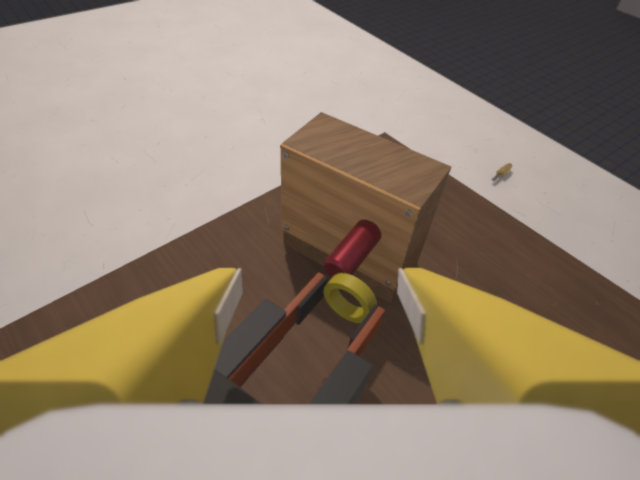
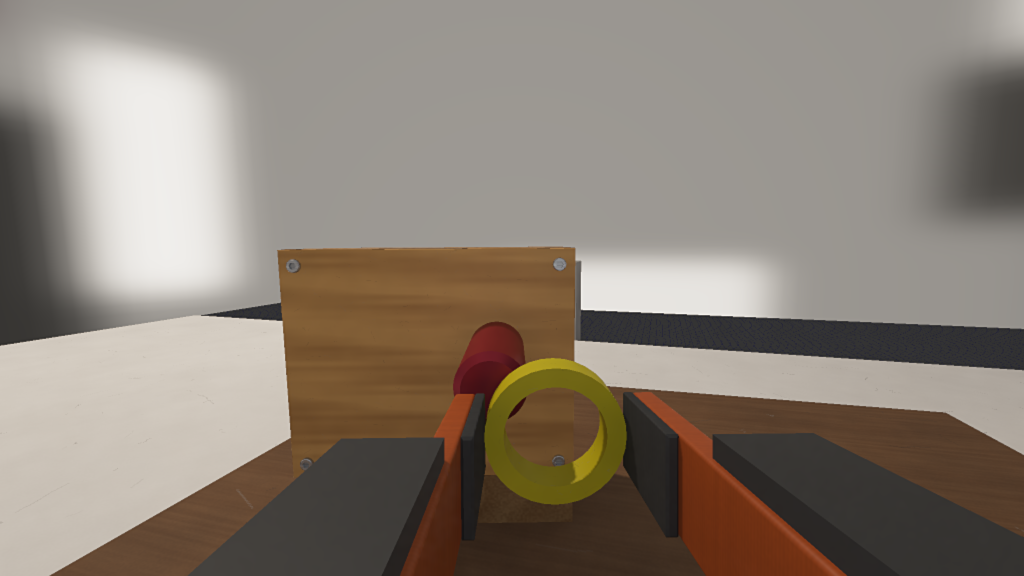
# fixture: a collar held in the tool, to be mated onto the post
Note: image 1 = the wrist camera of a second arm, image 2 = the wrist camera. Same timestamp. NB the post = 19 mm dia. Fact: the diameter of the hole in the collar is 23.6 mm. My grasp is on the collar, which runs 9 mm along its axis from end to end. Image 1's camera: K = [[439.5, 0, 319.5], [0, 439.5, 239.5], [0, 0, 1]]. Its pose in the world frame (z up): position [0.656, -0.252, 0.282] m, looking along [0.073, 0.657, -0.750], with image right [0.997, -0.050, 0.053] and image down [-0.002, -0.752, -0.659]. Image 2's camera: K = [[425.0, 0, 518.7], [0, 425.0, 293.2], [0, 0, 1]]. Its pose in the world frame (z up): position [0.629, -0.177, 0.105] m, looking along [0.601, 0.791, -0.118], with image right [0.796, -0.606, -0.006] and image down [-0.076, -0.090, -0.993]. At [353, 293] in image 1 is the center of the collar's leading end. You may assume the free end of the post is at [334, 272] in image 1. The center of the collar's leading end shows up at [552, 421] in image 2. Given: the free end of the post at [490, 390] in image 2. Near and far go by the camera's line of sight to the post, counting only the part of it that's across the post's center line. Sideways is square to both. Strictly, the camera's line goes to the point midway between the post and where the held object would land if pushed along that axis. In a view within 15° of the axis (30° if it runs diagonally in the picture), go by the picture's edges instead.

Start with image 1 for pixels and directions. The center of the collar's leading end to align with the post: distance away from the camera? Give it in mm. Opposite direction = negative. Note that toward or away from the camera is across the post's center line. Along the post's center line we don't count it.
-3
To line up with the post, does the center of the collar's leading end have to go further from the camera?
No
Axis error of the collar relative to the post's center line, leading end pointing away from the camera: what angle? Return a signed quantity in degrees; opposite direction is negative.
0
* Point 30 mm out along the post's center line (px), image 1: [306, 306]
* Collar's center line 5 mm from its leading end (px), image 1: [349, 298]
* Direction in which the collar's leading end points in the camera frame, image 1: [0.56, -0.60, 0.57]
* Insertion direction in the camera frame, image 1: [0.55, -0.61, 0.57]
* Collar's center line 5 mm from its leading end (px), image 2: [553, 430]
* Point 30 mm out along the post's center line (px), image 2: [480, 447]
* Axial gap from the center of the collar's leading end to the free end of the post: 1 mm
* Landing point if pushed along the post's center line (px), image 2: [551, 419]
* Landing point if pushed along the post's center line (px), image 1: [355, 291]
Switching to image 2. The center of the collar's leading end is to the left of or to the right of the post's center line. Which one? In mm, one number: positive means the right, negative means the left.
15
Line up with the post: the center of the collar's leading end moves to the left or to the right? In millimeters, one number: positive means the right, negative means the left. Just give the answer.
-15
